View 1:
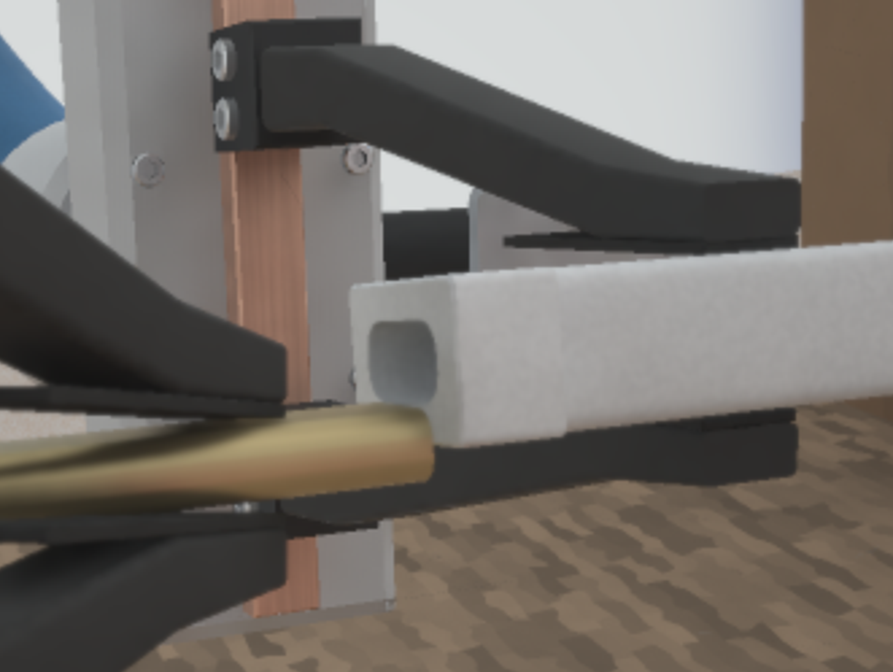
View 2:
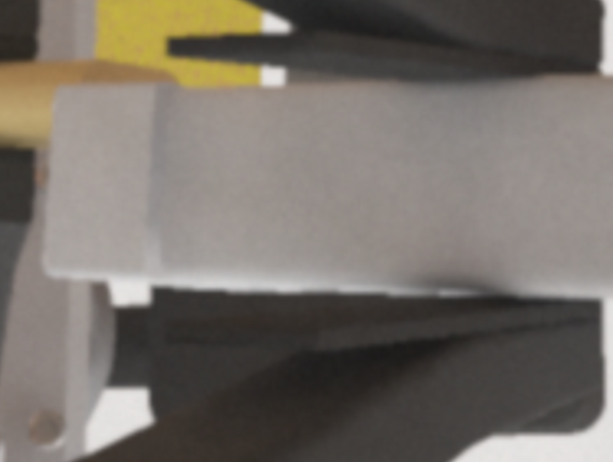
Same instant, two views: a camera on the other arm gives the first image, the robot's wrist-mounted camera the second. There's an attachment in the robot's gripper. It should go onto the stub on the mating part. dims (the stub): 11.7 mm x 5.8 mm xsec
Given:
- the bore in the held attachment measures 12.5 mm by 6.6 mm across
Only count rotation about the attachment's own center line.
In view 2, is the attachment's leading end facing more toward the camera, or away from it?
away

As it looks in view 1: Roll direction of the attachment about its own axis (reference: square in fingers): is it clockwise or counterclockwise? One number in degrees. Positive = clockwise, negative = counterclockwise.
-5

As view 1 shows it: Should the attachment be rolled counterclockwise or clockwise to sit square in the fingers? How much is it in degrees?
5 deg clockwise

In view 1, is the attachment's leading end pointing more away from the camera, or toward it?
toward

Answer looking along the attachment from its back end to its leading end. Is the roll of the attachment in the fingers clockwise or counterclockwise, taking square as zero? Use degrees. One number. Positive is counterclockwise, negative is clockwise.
-5
